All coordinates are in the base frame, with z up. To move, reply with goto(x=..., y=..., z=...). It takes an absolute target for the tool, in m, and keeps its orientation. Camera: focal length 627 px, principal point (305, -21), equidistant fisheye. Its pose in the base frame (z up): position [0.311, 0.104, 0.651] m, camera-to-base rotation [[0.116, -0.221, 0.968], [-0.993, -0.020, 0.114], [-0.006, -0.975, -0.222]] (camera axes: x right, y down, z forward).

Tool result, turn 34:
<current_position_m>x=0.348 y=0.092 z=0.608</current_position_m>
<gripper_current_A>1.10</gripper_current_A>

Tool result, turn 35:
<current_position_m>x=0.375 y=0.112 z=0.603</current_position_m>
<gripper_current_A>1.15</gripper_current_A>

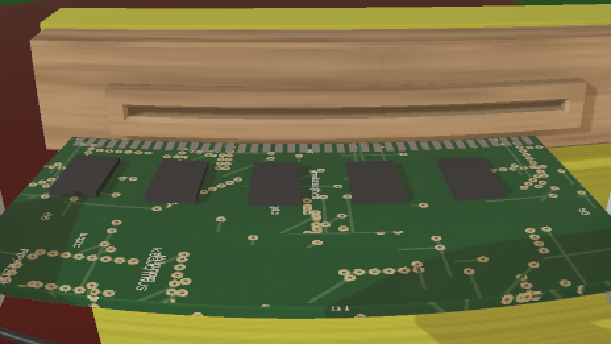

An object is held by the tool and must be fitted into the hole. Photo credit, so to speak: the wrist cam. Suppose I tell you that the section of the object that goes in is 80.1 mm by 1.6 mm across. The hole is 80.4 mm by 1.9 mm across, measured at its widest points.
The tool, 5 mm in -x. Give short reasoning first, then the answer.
Now at x=0.375 y=0.112 z=0.603
Move by x=-0.005 y=0.000 z=0.000
x: 0.375 - 0.005 = 0.370
y: 0.112 + 0.000 = 0.112
z: 0.603 + 0.000 = 0.603
So: goto(x=0.370, y=0.112, z=0.603)
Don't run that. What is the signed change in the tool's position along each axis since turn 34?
x=0.027 y=0.020 z=-0.005
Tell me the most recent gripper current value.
1.15 A
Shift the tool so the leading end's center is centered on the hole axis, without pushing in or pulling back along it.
goto(x=0.376, y=0.104, z=0.606)
